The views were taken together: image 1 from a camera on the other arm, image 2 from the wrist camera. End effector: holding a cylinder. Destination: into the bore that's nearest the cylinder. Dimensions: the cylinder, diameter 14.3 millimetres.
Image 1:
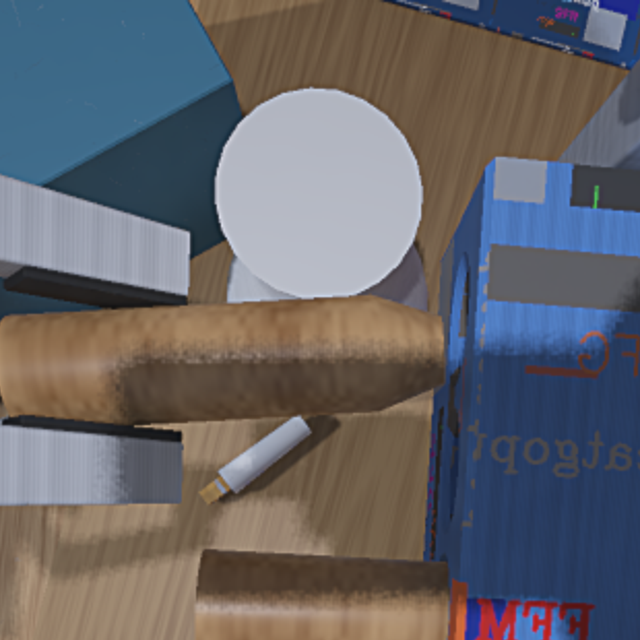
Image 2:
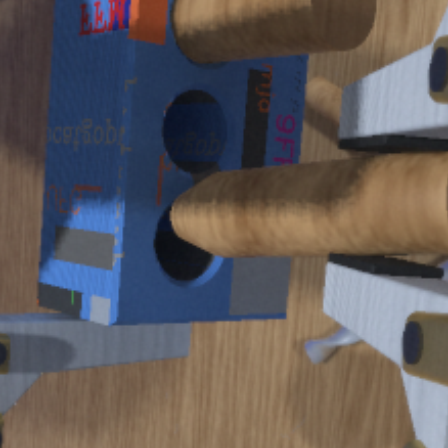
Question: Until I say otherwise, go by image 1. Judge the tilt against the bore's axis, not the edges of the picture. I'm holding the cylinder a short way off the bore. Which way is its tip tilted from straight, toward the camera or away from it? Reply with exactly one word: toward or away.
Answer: toward

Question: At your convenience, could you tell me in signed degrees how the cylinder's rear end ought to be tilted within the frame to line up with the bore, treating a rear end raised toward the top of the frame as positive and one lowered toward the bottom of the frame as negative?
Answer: +7°

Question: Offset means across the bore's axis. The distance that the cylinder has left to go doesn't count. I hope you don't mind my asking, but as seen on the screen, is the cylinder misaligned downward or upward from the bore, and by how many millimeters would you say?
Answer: Downward, 4 mm

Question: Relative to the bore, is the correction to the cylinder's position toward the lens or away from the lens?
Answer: Away from the lens

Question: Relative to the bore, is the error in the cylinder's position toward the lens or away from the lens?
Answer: Toward the lens
